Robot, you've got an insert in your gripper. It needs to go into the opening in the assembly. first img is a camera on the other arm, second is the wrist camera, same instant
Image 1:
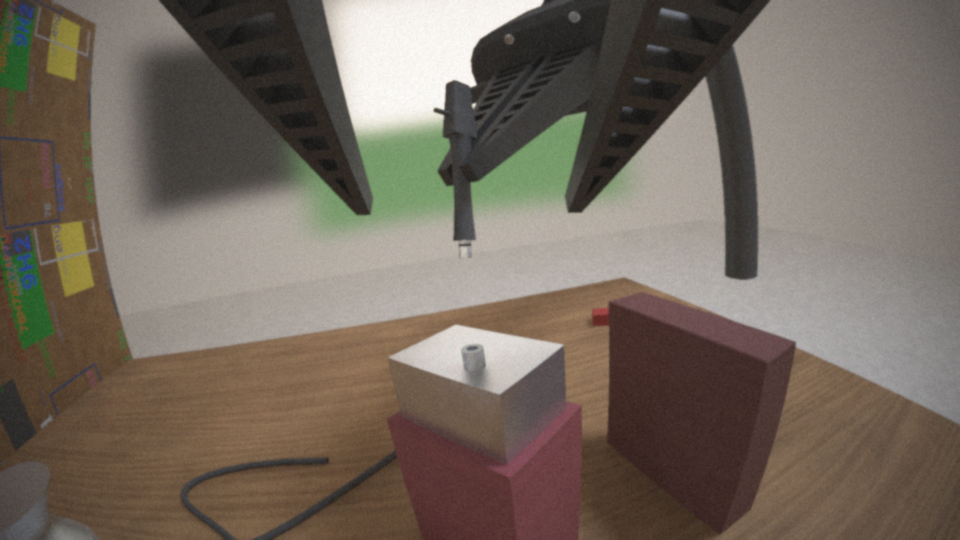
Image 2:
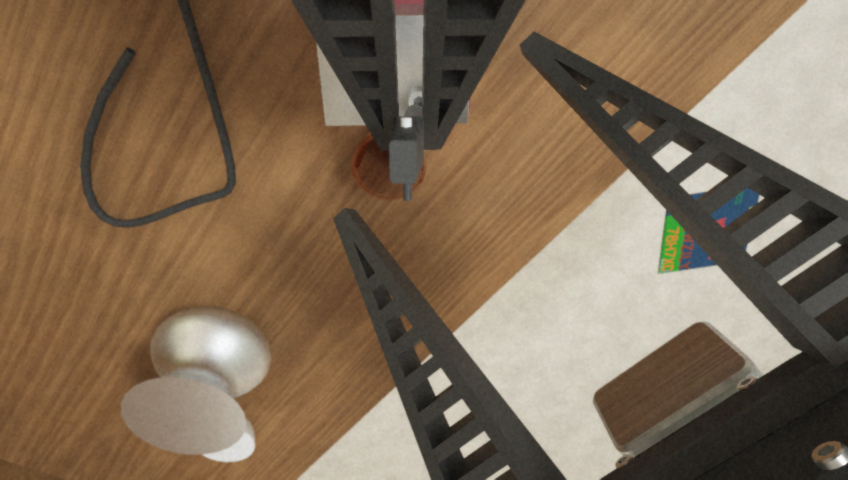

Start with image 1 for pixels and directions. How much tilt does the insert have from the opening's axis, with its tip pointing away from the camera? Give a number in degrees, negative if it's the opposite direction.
-10.9

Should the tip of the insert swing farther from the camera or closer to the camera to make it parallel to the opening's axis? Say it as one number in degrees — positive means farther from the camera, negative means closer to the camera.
10.9

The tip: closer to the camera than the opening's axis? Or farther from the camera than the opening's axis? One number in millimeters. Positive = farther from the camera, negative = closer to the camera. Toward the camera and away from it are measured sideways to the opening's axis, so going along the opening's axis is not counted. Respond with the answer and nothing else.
5

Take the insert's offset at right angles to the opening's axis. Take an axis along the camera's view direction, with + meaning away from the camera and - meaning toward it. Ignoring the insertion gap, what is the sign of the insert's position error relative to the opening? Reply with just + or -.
+
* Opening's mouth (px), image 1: [472, 348]
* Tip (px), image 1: [465, 258]
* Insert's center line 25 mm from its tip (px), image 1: [461, 174]
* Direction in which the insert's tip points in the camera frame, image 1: [0.05, 1.00, 0.03]
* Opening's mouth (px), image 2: [419, 102]
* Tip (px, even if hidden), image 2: [415, 116]
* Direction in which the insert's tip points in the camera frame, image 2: [0.04, -0.36, 0.93]
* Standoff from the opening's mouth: 26 mm
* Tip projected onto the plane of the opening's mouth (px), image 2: [412, 88]
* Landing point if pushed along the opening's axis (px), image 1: [476, 341]

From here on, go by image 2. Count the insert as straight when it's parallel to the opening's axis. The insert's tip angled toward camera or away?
away

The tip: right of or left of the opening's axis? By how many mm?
1 mm left

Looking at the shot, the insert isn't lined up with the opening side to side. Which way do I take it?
Right
